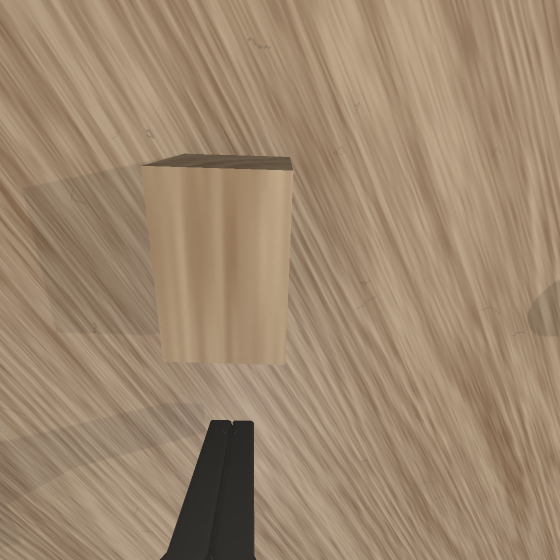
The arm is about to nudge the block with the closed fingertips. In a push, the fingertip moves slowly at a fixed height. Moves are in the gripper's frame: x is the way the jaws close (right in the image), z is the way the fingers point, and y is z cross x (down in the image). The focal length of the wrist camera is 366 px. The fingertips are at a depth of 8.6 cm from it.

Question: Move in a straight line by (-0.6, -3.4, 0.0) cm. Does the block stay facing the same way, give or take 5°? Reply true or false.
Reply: false

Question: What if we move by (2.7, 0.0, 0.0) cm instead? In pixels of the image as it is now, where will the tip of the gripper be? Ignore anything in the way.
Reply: (348, 439)

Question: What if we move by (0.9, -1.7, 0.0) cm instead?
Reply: (272, 378)

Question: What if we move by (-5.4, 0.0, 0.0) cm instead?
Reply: (2, 431)

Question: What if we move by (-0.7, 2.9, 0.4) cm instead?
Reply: (210, 503)
